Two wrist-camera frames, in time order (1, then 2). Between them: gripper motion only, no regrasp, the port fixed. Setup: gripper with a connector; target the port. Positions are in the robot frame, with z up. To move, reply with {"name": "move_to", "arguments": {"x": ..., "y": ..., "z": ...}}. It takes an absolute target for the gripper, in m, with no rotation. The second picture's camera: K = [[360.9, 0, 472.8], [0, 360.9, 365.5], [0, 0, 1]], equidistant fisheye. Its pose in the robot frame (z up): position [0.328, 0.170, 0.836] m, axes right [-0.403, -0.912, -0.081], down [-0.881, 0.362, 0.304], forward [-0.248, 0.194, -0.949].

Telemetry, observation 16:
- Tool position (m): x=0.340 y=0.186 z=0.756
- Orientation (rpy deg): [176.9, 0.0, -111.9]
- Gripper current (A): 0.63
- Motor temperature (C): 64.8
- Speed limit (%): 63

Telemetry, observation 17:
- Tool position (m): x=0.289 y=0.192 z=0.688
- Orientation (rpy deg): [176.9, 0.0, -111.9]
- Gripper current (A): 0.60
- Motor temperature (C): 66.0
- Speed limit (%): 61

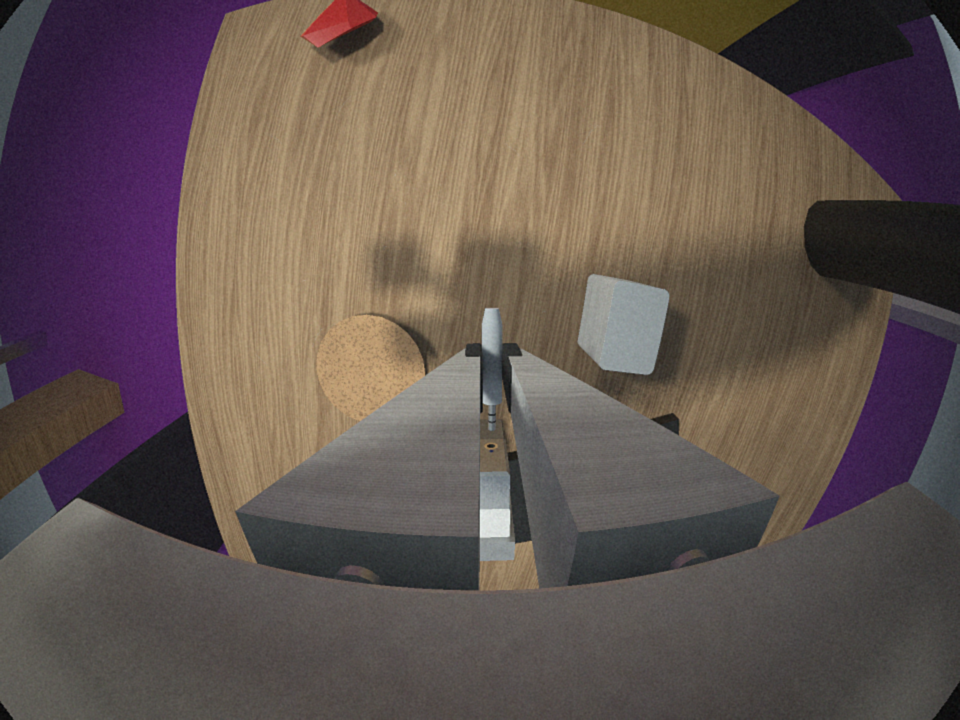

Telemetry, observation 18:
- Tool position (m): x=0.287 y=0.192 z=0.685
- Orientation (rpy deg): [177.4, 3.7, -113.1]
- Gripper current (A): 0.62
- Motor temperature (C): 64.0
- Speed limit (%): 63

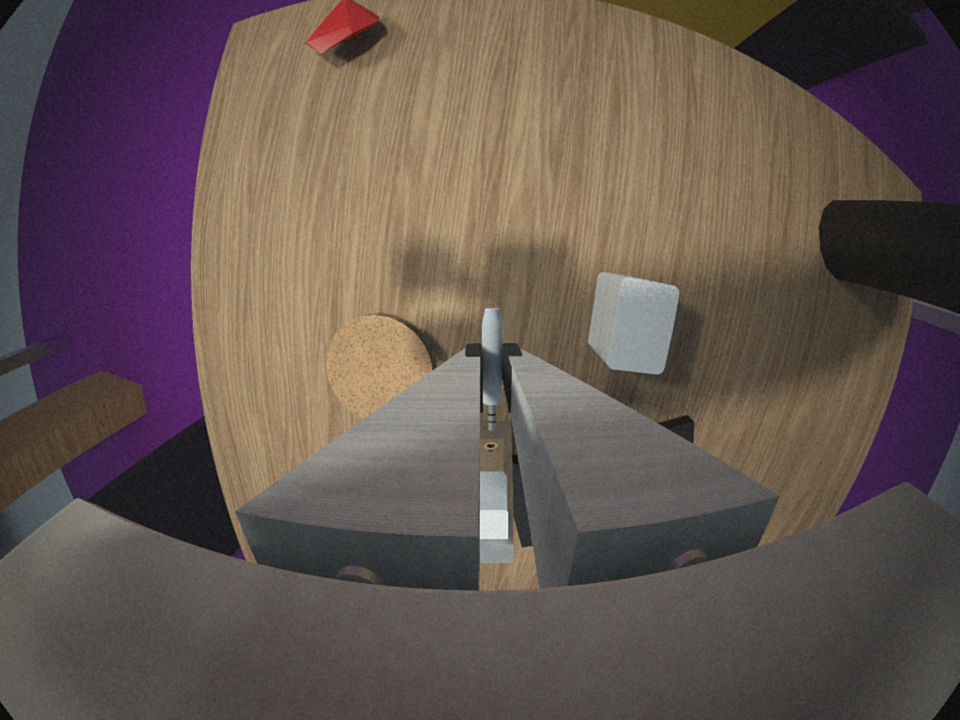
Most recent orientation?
[177.4, 3.7, -113.1]
